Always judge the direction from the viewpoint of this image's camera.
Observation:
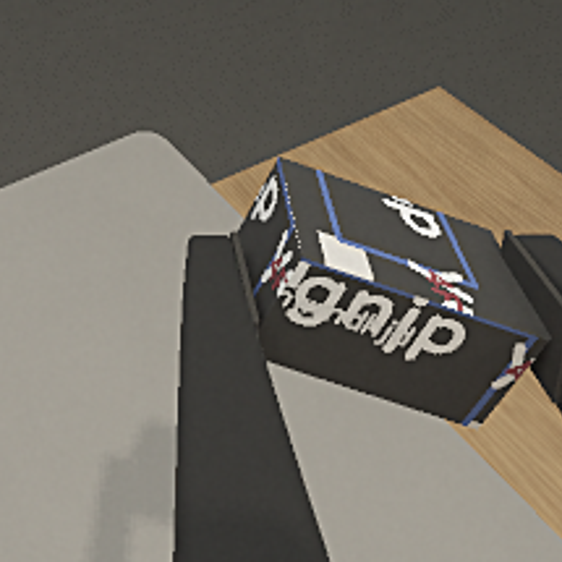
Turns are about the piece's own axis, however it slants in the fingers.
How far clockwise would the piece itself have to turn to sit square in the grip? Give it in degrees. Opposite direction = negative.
-20
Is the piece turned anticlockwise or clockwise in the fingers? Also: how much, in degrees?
clockwise, 20°
